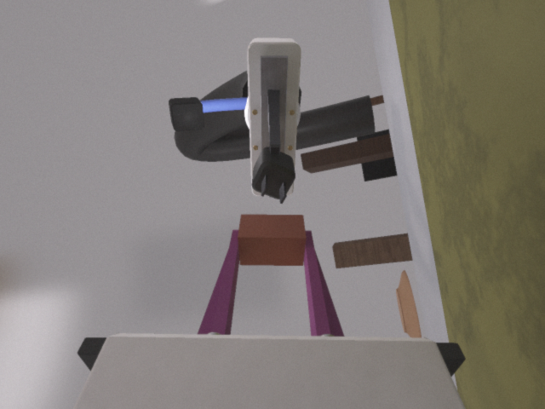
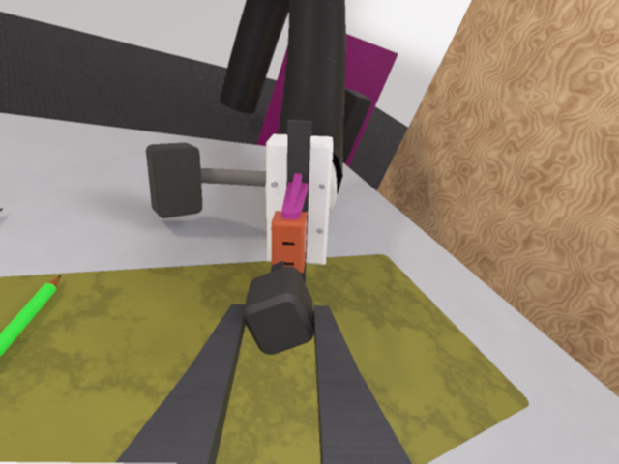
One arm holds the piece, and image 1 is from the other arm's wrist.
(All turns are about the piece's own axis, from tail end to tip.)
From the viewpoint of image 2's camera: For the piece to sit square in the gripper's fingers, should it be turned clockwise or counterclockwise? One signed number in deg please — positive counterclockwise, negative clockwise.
-24
